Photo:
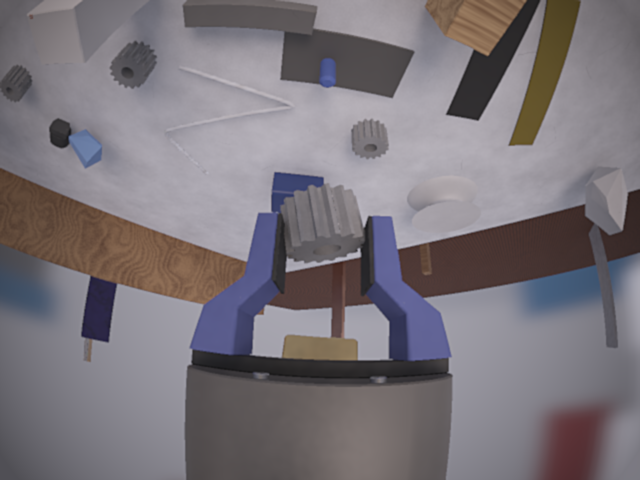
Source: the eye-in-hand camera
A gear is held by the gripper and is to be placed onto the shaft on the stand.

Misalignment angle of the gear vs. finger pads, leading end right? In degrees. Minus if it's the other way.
-11

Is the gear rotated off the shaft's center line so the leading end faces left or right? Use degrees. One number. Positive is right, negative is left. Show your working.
Leading end at (318, 204)
20 mm back along its center line: (326, 249)
If it were straight, that would be at (316, 250)
The difference has a component of 10.4 px right
At about 2.61 px/mm, that's 10.4 / 2.61 = 4.0 mm
Its back end leans asin(4.0 / 20) = 12° that way, so its leading end points left
=> -12

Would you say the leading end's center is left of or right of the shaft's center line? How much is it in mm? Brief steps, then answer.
Leading end at (318, 204), shaft at (327, 83)
Gap along the axis ≈ 91.0 mm
Pushed straight on, it lands at (323, 75)
Its miss has a component of 3.8 px left
Scale that way ≈ 1.64 px/mm
Offset = 3.8 / 1.64 = 2.3 mm
=> left, 2.3 mm

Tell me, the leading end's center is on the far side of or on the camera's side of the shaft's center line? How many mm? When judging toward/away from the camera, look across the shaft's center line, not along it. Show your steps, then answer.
Leading end at (318, 204), shaft at (327, 83)
Gap along the axis ≈ 91.0 mm
Pushed straight on, it lands at (323, 75)
Its miss has a component of 8.4 px towards the camera
Scale that way ≈ 1.27 px/mm
Offset = 8.4 / 1.27 = 6.6 mm
=> camera's side, 6.6 mm
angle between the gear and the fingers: 12 degrees
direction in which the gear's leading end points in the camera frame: [-0.16, -0.92, 0.35]
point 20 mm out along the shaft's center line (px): (326, 103)
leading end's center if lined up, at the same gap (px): (323, 212)
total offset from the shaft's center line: 7.0 mm
